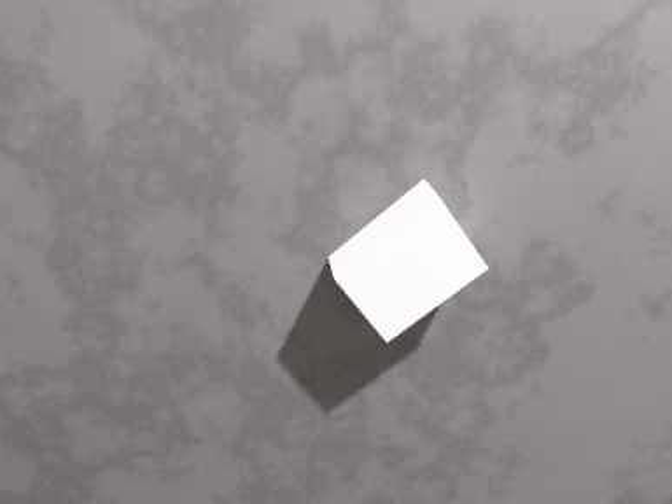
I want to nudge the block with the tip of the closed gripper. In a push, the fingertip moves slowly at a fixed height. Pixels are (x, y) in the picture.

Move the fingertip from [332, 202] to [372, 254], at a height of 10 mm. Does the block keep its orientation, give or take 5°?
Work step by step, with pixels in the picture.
In the picture, it goes mostly down.
The center of mass is at [405, 262].
The push's line passes left of the center of mass.
Pushing down, left of the center of mass, turns it counterclockwise.
Answer: No
